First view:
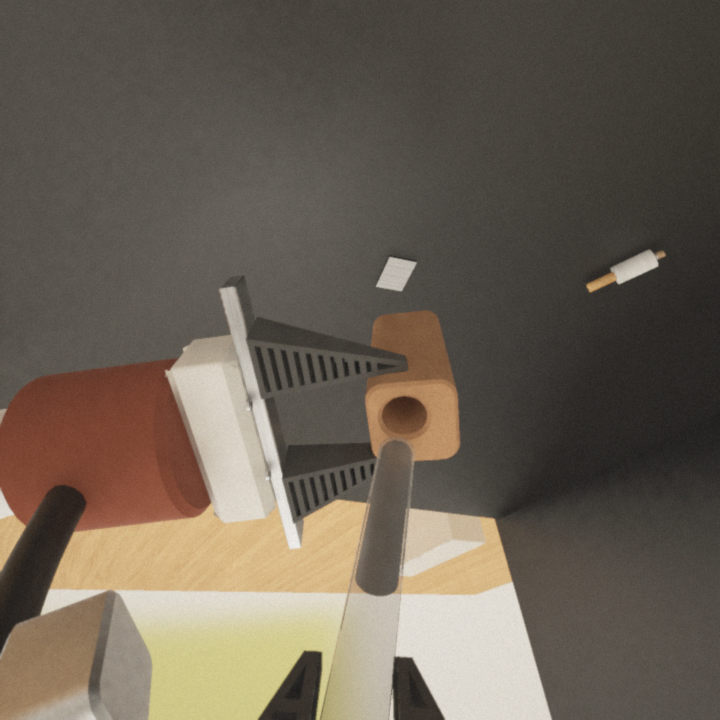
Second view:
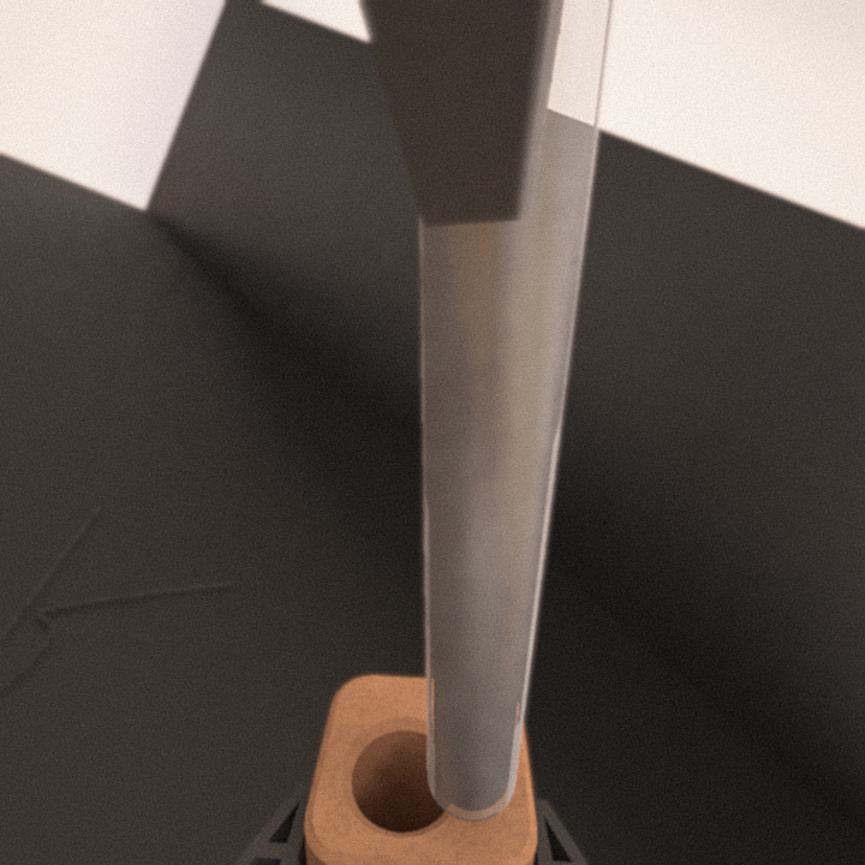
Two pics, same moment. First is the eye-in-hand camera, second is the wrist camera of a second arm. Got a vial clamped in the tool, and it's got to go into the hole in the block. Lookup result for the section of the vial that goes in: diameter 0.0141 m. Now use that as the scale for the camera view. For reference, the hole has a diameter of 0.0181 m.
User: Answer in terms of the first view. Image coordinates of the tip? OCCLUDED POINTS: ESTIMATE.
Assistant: [397, 450]
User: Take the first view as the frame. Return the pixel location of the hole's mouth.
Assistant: [404, 418]
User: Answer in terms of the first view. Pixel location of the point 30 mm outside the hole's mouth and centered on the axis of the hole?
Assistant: [406, 466]
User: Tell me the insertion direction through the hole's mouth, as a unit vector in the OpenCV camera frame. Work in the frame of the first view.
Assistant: [0.07, -0.43, 0.90]
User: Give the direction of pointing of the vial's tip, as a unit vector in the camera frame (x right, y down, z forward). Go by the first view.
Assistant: [0.16, -0.40, 0.90]
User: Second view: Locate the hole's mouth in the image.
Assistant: [404, 771]
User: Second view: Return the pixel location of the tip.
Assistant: [471, 776]
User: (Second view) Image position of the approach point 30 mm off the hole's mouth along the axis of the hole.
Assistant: [408, 639]
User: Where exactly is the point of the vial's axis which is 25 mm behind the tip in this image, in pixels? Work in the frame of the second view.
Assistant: [476, 674]
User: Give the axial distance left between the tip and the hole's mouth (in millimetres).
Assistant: 5.7 mm
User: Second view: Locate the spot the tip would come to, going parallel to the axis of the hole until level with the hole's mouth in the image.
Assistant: [468, 799]
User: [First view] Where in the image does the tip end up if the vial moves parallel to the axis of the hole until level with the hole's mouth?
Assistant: [396, 441]
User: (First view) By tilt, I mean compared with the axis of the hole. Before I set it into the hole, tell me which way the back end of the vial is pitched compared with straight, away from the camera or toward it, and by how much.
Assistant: Toward the camera by 2°
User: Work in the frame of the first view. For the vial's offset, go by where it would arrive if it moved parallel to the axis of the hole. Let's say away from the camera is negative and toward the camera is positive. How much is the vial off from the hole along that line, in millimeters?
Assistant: -11.3 mm
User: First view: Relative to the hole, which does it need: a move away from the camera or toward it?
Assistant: toward
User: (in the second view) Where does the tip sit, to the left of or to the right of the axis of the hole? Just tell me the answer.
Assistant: Right
